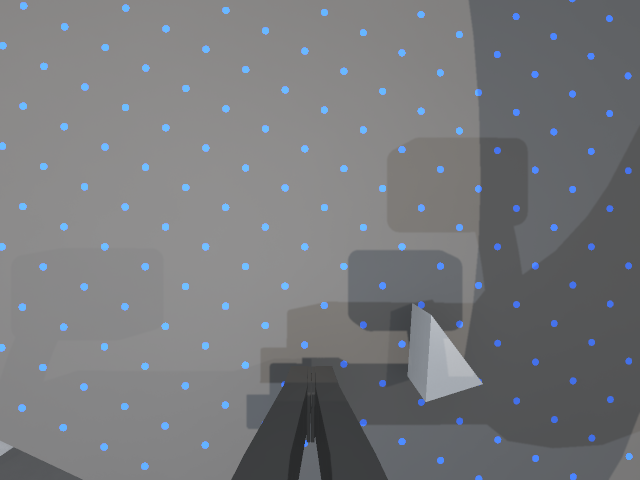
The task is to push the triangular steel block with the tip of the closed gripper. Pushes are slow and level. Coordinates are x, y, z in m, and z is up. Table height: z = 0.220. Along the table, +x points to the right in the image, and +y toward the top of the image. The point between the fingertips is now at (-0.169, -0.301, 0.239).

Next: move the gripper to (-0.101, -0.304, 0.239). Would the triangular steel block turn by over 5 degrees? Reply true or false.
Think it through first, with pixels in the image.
The push goes from (311, 386) to (439, 389).
In the image, it goes mostly right.
The center of mass is at (435, 355). Projected to the push's height, it's at (440, 361).
The push's line passes below the center of mass.
Pushing right, below the center of mass, turns it counterclockwise.
Answer: true

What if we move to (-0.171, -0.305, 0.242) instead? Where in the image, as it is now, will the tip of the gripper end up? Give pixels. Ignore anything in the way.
(307, 395)

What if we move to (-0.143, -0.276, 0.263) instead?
(368, 357)

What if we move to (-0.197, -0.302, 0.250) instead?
(253, 400)
